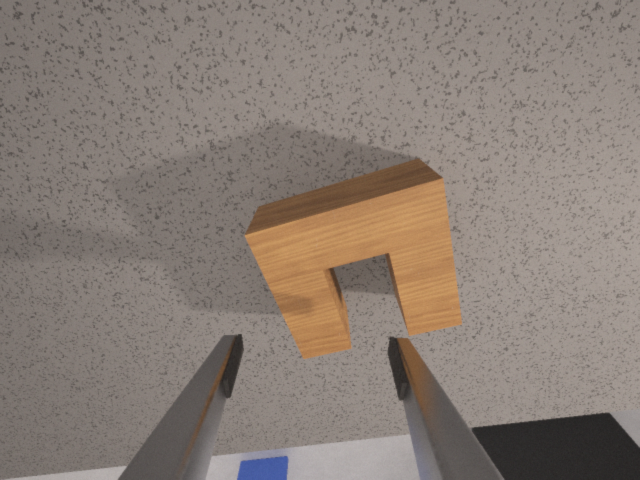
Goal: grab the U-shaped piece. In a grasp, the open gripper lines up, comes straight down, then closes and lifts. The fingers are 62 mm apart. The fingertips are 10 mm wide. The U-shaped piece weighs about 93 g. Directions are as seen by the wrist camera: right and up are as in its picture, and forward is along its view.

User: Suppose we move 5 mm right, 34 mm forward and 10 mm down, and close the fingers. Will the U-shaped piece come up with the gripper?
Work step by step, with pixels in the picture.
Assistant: Open fingertips: (268, 338) and (383, 340)
Their height above the table: 25 mm
Way in: clear.
The fingers overlap it by 7 mm from their tips.
Width at the pads: 27 mm
Once gripped, the pads press on it about 10° from head-on.
Weight: about 93 g
Center of mass: (356, 257), 49 mm horizontally from the middle of where it's gripped
The pads can hold that.
Answer: Yes.

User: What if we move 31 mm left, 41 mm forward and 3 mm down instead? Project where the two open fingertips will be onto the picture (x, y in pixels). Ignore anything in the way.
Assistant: (205, 323) and (316, 325)

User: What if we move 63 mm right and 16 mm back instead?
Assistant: (400, 356) and (565, 358)

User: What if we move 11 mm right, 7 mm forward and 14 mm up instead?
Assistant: (272, 305) and (410, 307)

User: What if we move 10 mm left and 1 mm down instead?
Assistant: (220, 344) and (365, 346)

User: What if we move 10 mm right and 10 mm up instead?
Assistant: (265, 317) and (410, 320)
